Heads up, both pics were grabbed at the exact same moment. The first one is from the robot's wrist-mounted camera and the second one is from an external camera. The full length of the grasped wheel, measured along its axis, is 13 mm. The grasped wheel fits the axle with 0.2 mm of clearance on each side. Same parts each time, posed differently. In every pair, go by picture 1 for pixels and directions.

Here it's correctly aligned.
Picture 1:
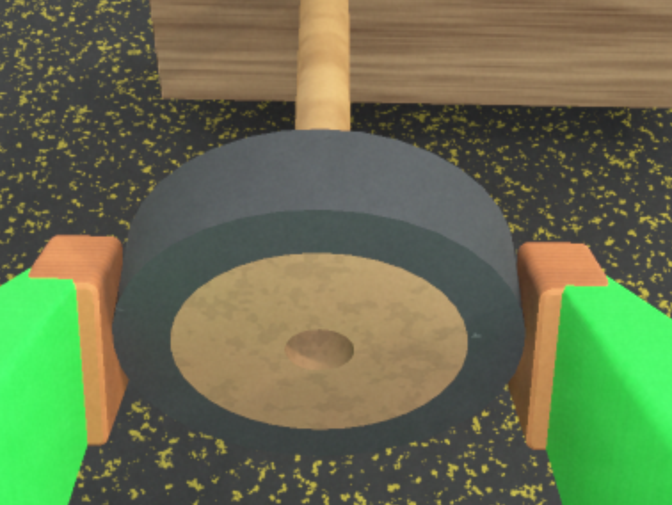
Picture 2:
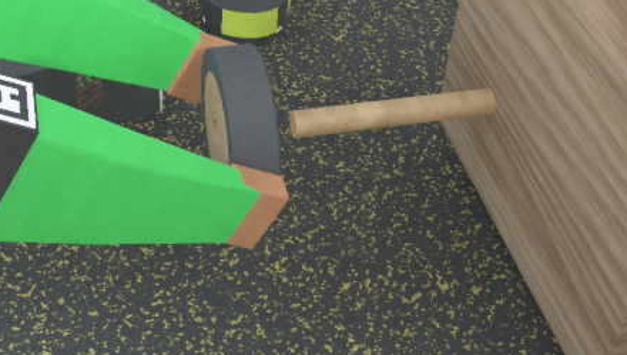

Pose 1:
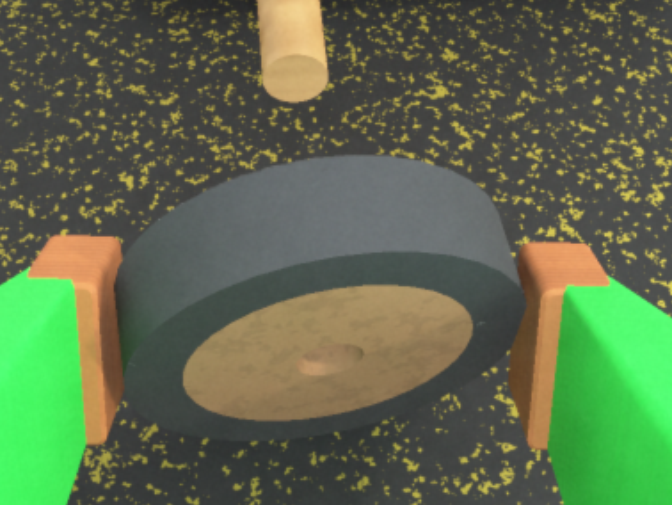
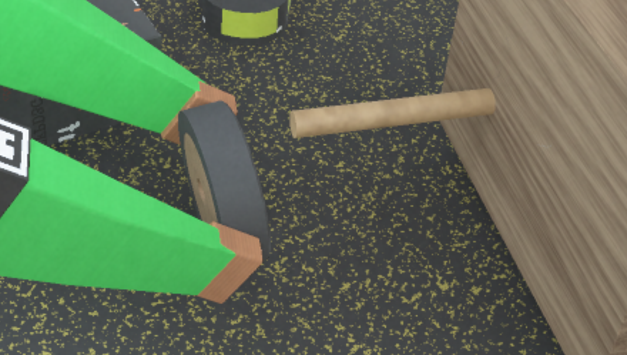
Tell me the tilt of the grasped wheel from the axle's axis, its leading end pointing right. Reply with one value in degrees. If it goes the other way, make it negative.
-6
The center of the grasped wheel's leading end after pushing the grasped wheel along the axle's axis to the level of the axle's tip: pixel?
(302, 183)
